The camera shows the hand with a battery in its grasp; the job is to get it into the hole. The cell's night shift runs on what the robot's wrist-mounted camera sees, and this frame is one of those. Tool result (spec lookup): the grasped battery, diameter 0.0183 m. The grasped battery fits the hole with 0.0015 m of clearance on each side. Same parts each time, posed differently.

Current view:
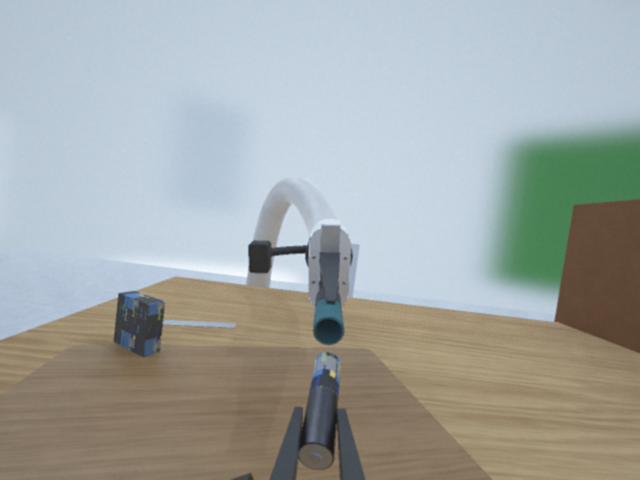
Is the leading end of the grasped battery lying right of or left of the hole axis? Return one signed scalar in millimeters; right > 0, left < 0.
-0.7
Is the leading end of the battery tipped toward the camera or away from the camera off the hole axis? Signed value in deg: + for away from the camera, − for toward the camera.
-5
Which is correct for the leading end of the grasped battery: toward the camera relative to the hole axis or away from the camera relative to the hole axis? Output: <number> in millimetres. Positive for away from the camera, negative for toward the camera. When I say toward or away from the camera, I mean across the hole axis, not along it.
12.8

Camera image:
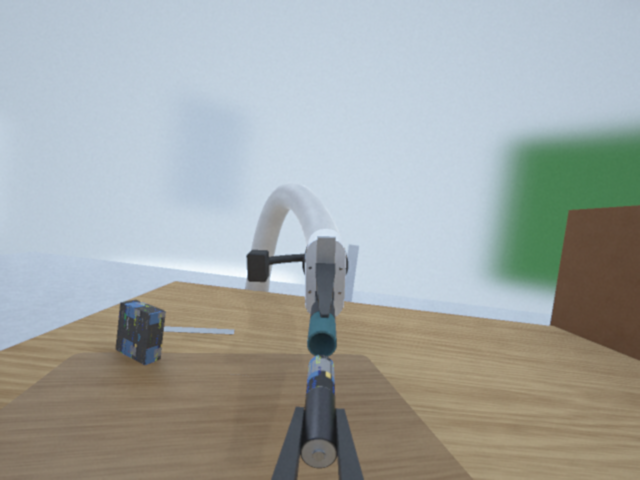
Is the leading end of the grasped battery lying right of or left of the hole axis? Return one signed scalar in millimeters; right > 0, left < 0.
0.0
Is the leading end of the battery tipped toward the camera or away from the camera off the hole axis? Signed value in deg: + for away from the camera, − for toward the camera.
0
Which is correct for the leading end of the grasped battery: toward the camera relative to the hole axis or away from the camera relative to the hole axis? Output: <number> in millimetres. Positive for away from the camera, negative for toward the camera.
0.0

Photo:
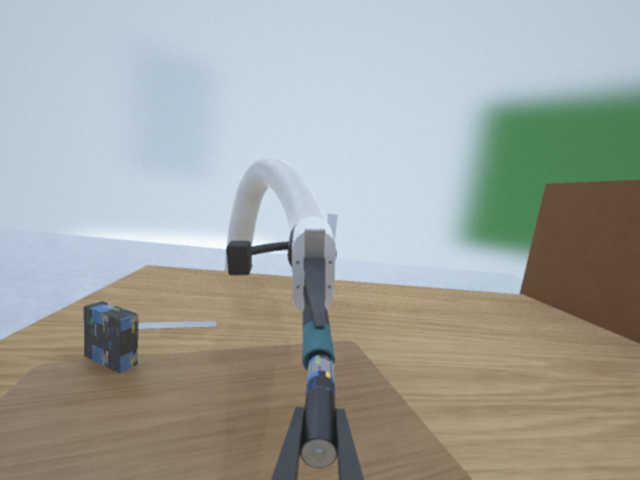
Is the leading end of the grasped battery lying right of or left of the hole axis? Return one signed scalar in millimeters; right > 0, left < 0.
1.5
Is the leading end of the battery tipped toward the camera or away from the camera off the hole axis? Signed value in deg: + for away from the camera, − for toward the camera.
7
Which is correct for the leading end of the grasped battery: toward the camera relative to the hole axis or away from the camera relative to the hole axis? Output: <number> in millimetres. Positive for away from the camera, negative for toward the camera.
-3.3

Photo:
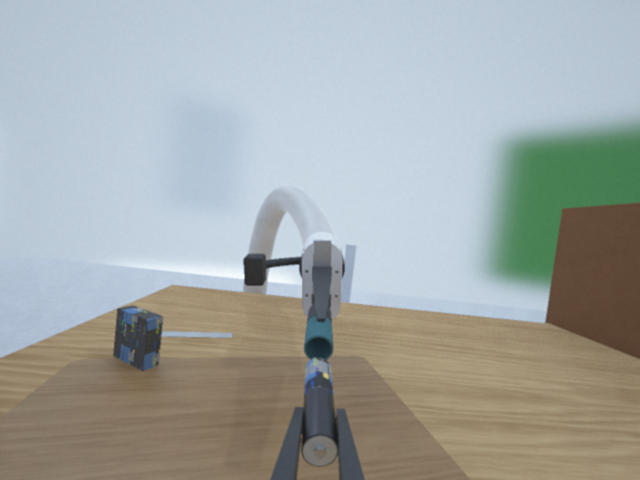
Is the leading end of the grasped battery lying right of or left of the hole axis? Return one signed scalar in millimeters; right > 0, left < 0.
0.1
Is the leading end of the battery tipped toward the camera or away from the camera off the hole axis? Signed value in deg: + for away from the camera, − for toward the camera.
3
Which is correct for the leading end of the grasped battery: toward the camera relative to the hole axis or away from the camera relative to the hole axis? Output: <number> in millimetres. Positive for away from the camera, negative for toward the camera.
-2.8

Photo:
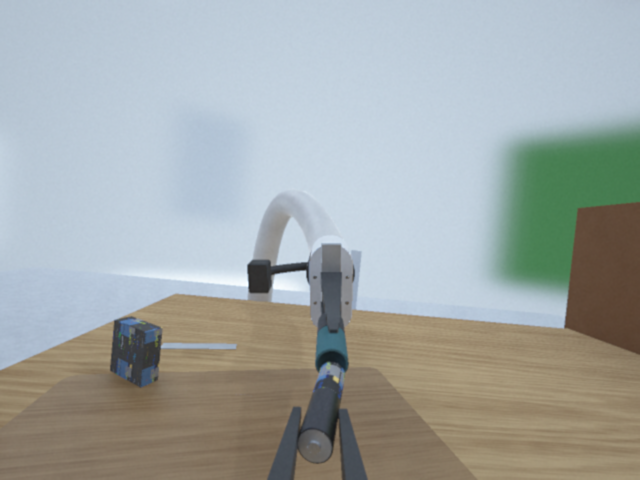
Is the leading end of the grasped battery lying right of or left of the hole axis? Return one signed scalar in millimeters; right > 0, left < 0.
0.1
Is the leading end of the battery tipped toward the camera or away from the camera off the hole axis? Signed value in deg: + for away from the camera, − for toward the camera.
7
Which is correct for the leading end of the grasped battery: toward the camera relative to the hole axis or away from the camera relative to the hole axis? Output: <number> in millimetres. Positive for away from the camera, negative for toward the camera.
5.1

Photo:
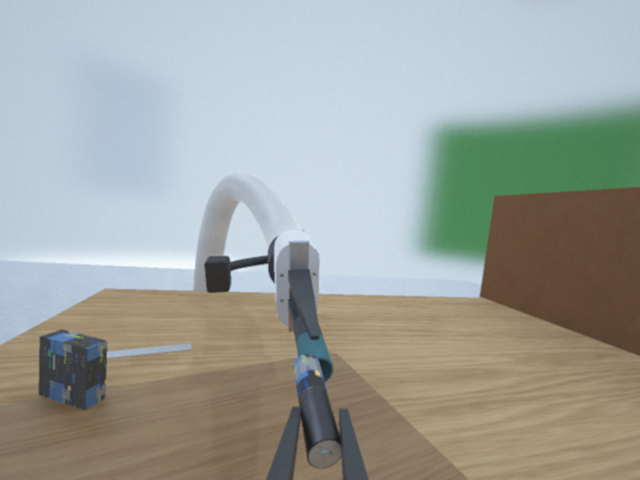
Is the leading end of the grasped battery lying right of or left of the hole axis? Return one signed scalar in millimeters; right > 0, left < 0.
-6.9
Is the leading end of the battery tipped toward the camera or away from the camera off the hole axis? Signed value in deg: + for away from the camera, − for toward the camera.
1
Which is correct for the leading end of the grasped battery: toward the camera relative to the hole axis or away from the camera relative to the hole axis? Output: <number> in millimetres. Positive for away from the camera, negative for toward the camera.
-12.6

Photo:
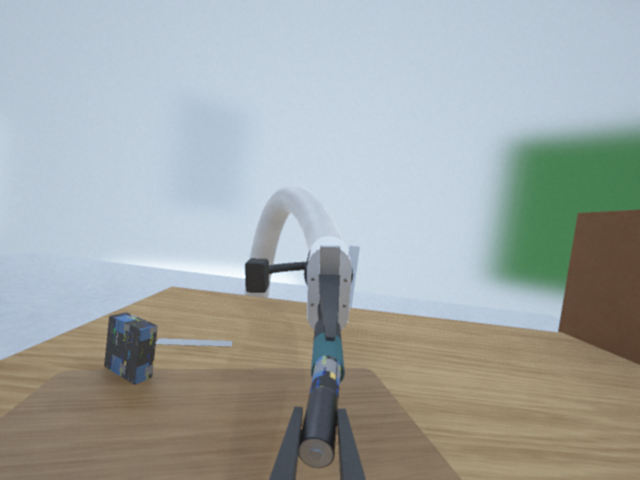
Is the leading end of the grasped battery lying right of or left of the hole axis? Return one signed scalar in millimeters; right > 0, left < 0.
0.2
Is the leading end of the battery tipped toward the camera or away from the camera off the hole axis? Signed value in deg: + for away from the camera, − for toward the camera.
0
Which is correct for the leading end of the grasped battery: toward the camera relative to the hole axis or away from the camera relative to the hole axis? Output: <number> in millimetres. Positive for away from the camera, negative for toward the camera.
-6.1
